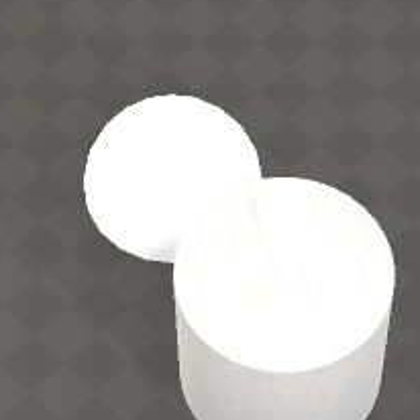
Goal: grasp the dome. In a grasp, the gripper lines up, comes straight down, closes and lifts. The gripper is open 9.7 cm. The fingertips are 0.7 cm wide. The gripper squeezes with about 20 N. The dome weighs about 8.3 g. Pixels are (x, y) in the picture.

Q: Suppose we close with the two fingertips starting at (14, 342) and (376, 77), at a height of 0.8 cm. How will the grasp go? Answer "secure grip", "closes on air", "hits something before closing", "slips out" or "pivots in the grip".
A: slips out
